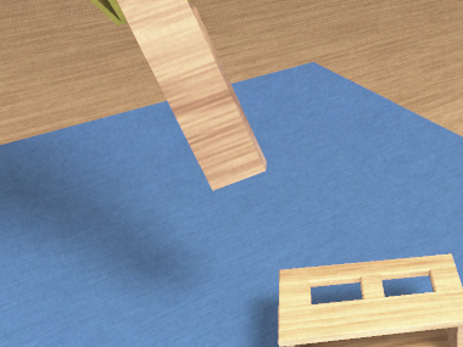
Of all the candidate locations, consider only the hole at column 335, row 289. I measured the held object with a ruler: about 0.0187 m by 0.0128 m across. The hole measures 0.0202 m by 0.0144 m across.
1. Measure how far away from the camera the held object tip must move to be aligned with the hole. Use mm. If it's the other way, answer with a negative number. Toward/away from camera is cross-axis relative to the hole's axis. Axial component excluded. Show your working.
Leading end at [240, 175], hole at [335, 289]
Gap along the axis ≈ 56.0 mm
Pushed straight in, it lands at [263, 301]
Its miss has a component of 1.5 px towards the camera
Scale that way ≈ 1.57 px/mm
Offset = 1.5 / 1.57 = 1.0 mm
Answer: 1.0

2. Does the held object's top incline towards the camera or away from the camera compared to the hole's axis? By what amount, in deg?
away, 15 deg

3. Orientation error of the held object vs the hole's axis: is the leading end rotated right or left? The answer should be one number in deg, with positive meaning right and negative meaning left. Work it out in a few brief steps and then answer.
Leading end at [240, 175]
50 mm back along its center line: [170, 30]
If it were straight, that would be at [213, 29]
The difference has a component of 47.0 px left
At about 3.44 px/mm, that's 47.0 / 3.44 = 13.7 mm
Its top leans asin(13.7 / 50) = 16° that way, so its leading end points right
Answer: 16

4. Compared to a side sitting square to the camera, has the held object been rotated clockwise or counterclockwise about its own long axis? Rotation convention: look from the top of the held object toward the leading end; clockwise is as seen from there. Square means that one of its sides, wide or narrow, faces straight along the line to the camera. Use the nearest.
clockwise

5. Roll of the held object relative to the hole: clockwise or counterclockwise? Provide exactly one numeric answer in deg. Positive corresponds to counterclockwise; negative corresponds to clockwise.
4

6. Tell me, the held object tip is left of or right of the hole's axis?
left

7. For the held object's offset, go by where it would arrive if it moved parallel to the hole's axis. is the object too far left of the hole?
yes
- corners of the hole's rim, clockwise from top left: [309, 281], [359, 276], [362, 298], [310, 303]
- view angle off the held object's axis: 78 deg
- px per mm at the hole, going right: 2.5
